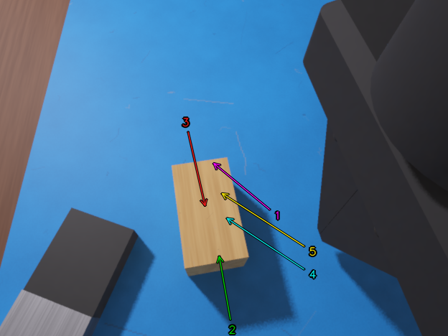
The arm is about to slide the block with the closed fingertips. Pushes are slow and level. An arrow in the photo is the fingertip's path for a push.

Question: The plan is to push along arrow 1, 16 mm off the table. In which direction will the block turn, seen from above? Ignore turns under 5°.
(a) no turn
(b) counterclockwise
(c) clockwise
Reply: b
